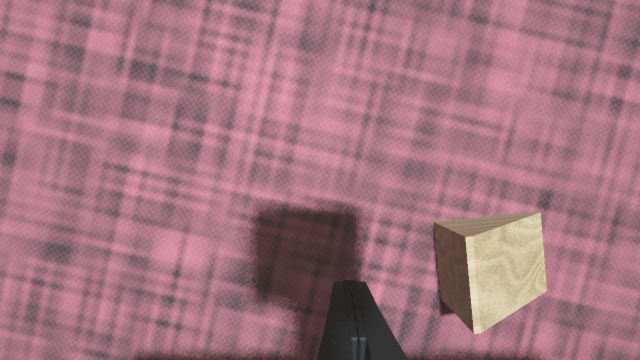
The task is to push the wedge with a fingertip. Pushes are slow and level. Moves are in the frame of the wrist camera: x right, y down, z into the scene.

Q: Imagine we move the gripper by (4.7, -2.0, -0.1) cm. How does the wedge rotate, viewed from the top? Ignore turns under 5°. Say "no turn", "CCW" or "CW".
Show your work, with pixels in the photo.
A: The push goes from (348, 290) to (494, 230).
In the photo, it goes mostly right.
The center of mass is at (487, 263).
The push's line passes above the center of mass.
Pushing right, above the center of mass, turns it clockwise.
Answer: CW
